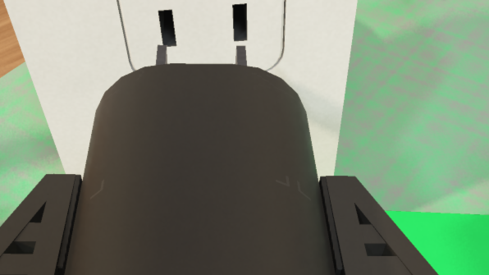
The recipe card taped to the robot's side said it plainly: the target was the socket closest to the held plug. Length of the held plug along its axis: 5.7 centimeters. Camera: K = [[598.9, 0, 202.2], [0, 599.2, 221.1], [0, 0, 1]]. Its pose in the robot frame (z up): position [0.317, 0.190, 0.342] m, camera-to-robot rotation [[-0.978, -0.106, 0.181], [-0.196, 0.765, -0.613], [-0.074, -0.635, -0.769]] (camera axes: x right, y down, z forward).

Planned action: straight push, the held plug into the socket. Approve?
Not yet. Turn the held plug 5° counterclockwise, as seen from its back end. Move the held plug 0.6 mm right and 0.6 mm towards the camera. Then slide it straight in.

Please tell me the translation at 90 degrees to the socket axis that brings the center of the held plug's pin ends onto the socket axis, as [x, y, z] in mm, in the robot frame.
[-0.7, -0.1, 0.6]

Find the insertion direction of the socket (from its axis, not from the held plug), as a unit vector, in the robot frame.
[0.22, -0.98, 0.00]

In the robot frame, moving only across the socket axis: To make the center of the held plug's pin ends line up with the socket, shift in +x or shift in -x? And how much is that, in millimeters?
0.7 mm -x

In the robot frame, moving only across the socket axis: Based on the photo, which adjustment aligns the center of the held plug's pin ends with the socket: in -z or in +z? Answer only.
+z

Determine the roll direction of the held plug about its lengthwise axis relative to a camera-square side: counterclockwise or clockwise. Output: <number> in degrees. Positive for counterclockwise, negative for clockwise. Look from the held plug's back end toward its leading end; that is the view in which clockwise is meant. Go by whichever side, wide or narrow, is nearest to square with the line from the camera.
0

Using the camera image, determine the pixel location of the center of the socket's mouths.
x=203, y=25

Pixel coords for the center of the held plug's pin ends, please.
x=201, y=60

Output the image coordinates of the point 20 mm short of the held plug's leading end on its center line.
x=200, y=140

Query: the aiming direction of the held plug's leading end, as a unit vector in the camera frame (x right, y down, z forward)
[0.00, -0.75, 0.66]

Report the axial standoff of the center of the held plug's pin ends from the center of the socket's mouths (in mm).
9.2

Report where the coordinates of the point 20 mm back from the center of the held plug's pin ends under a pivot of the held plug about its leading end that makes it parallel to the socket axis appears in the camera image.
x=204, y=143
